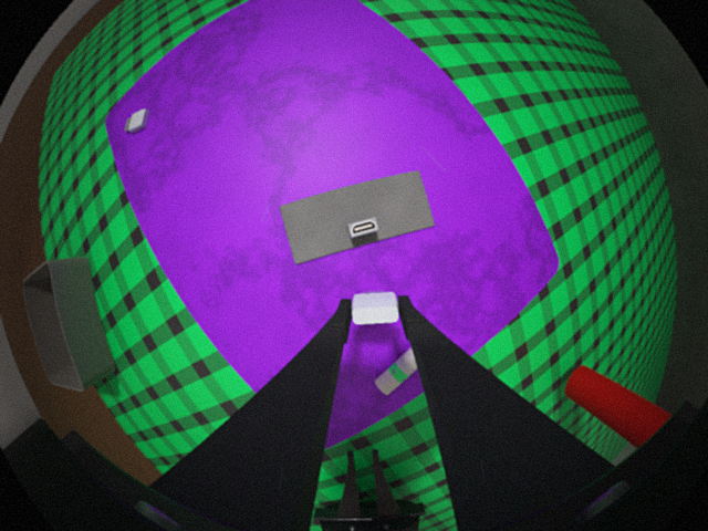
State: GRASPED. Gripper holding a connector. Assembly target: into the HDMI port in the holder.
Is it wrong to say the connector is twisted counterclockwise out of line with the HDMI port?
Yes

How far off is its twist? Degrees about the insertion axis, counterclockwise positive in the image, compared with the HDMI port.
-11

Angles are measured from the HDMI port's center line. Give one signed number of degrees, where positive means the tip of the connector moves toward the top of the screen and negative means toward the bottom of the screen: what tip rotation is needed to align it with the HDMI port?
-6

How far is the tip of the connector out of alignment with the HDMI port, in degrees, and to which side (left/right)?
7 degrees, right

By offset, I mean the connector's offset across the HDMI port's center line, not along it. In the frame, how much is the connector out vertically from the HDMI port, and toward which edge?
37.0 mm, toward the bottom edge

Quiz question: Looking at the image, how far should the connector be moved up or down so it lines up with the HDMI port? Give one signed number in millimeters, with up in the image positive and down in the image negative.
+37.0 mm

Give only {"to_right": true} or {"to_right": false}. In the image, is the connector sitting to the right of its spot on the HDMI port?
{"to_right": true}

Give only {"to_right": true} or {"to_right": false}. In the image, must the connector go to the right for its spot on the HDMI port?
{"to_right": false}

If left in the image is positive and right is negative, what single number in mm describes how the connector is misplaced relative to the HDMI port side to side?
-2.9 mm
